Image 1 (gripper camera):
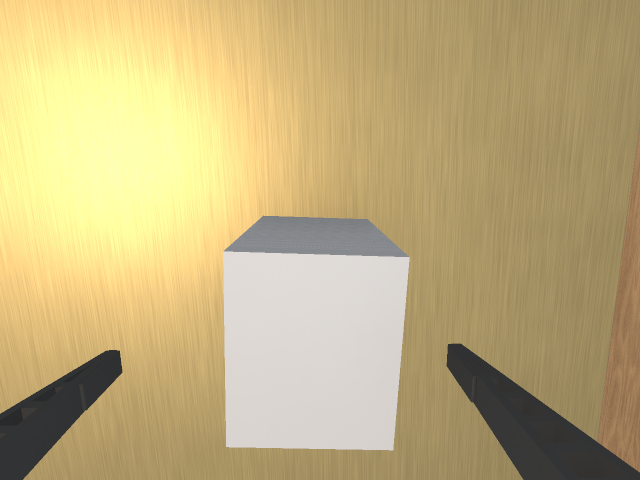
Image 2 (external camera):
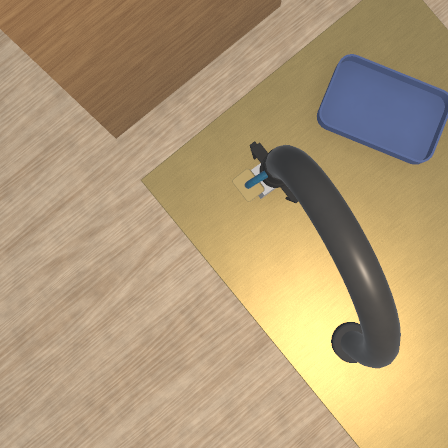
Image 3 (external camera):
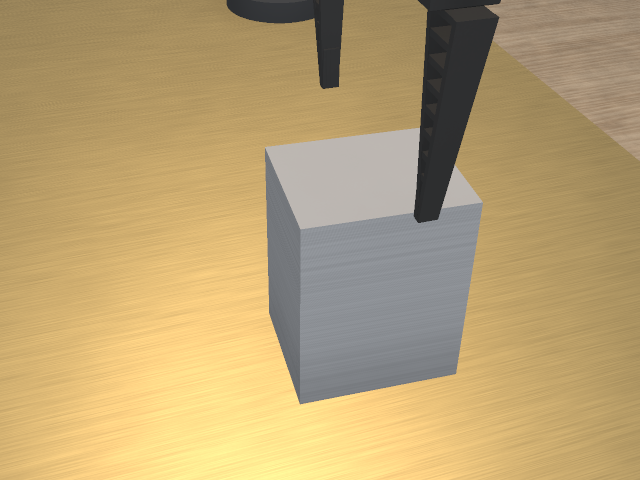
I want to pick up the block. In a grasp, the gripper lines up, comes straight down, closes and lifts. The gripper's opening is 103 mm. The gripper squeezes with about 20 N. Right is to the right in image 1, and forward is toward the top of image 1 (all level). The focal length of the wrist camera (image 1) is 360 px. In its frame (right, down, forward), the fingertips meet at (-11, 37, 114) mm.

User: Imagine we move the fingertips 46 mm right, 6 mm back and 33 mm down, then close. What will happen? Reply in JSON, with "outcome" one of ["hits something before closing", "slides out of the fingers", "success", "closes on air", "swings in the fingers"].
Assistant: {"outcome": "hits something before closing"}

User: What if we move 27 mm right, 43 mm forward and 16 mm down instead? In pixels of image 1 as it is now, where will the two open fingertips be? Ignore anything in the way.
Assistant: (214, 219) and (517, 215)

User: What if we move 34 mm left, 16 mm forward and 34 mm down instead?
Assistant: (76, 279) and (334, 275)
